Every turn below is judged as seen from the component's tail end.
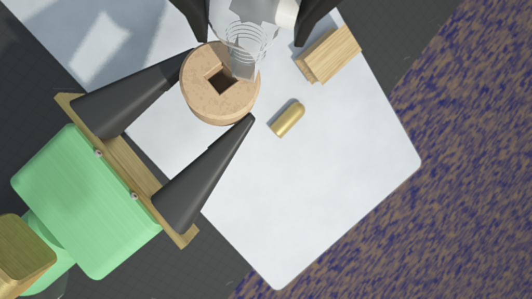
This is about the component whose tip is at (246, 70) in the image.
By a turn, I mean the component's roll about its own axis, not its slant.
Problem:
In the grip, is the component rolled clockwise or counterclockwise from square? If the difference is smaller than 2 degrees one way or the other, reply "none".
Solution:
clockwise
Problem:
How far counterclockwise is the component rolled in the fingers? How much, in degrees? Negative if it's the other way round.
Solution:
-16
